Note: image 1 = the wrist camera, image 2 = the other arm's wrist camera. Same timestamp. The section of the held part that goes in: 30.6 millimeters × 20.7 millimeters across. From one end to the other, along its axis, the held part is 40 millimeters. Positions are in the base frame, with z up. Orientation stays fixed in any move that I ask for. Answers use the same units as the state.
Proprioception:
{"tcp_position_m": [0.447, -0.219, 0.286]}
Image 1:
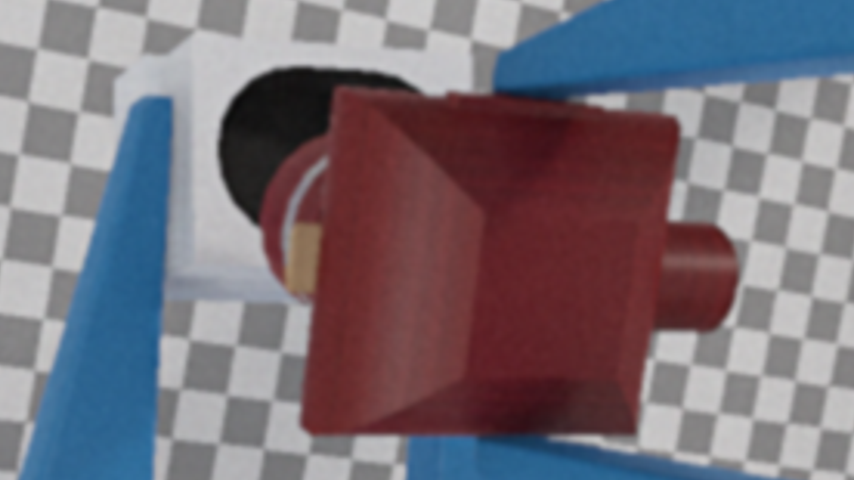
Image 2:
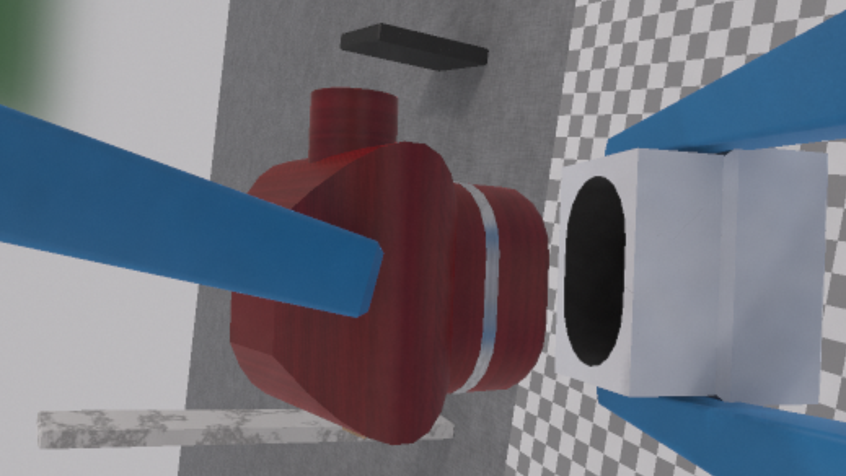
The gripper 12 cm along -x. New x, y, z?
[0.327, -0.219, 0.286]
